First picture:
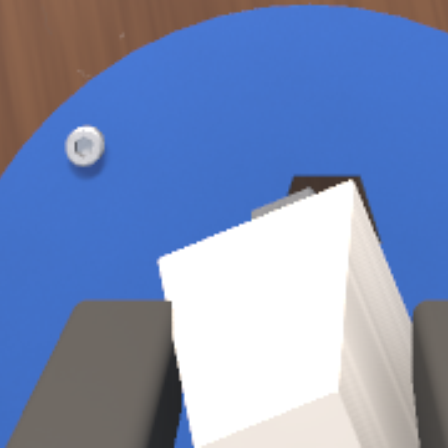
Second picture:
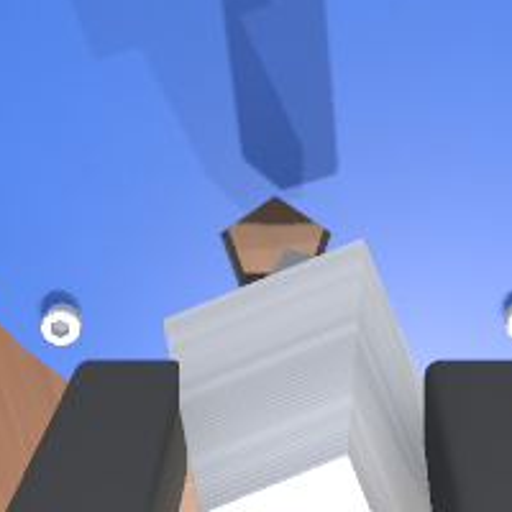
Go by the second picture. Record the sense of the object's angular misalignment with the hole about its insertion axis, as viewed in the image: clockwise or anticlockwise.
anticlockwise
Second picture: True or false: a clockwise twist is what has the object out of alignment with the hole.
False
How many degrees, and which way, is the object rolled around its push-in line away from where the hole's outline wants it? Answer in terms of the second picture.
22° counterclockwise.
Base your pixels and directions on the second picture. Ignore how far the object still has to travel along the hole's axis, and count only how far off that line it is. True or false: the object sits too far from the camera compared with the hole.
True
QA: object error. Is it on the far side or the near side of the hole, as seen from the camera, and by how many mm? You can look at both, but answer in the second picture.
Far side, 1 mm
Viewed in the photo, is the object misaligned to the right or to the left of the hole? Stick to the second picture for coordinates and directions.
Right
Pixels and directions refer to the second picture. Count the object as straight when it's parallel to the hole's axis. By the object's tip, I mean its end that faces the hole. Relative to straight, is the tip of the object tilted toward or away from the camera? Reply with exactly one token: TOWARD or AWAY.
AWAY
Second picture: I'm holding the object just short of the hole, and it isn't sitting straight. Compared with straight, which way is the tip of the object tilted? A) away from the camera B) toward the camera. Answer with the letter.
A
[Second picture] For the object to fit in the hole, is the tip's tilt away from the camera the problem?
Yes
